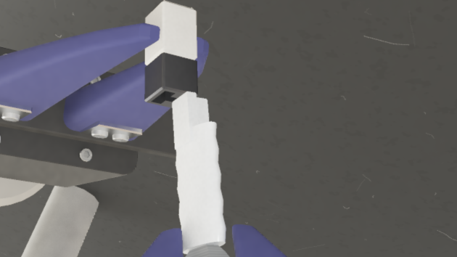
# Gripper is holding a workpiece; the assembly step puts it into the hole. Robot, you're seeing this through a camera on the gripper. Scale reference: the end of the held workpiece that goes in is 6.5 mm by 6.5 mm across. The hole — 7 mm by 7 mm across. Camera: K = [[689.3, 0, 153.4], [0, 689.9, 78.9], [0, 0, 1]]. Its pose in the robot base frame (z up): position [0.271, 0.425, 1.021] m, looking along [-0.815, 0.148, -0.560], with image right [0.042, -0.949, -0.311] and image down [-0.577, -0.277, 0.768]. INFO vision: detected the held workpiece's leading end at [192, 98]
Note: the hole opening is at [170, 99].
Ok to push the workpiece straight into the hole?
Not yet. Tilt the workpiece's tail end 3° left, pivoting on its tip. Move the workpiece 5 mm left and 8 mm away from the camera. Then slide it straight in.
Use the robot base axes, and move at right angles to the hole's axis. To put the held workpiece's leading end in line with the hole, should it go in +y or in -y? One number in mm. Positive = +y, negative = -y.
4
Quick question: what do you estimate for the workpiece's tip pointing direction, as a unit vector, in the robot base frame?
[0.19, 0.36, -0.91]
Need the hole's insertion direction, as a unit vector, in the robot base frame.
[0.17, 0.31, -0.94]
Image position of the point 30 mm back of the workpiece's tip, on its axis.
[202, 235]
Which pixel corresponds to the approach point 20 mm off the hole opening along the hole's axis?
[171, 181]
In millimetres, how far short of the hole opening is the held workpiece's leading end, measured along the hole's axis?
4 mm
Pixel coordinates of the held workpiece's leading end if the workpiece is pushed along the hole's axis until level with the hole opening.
[191, 83]
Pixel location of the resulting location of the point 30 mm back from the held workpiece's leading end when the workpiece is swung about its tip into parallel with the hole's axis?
[194, 234]
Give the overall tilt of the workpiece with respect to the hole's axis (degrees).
3°
